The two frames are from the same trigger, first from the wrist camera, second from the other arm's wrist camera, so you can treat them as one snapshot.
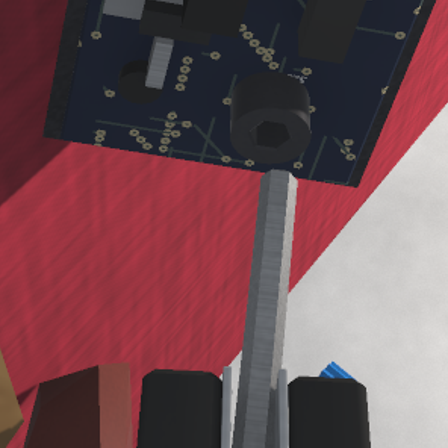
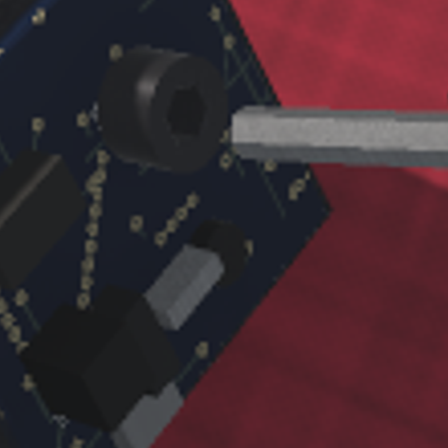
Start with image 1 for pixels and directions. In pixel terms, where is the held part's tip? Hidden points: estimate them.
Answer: [279, 176]
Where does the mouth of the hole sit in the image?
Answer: [270, 136]
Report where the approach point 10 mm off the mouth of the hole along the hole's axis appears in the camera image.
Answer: [271, 200]
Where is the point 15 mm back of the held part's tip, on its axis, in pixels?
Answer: [267, 299]
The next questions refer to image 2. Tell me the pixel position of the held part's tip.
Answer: [240, 132]
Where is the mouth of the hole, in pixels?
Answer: [189, 114]
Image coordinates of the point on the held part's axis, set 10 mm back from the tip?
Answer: [347, 136]
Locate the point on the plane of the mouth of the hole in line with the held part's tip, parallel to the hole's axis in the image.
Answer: [176, 119]
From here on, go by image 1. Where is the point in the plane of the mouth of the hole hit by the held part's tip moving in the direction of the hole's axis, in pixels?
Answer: [278, 129]
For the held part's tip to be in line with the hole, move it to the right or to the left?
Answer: left
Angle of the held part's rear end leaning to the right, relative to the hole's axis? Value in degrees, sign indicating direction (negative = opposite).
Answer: -6
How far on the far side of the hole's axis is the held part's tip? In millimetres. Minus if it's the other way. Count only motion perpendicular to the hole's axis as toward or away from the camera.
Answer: -1
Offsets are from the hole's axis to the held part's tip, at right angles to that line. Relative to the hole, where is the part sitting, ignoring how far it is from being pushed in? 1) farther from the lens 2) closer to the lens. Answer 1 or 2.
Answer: 2
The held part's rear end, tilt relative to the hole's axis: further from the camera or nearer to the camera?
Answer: further
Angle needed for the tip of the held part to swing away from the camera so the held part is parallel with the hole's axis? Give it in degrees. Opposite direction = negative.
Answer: 12
